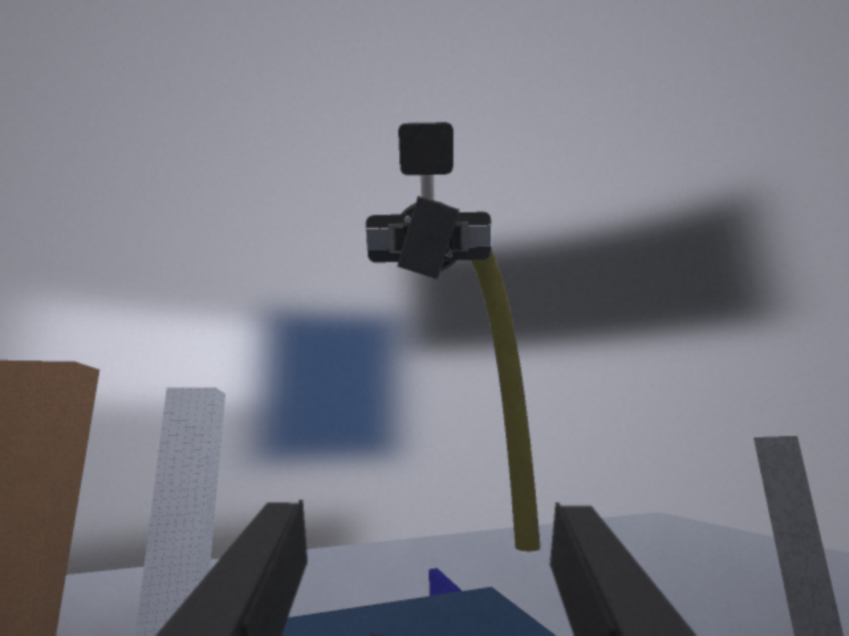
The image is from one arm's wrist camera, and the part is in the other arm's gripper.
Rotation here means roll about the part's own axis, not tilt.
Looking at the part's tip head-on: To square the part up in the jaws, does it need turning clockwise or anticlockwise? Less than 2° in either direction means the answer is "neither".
Anticlockwise
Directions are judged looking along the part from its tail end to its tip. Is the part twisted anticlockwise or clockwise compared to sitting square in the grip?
Anticlockwise
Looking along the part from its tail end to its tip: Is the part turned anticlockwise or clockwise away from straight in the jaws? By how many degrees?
Anticlockwise, 19°
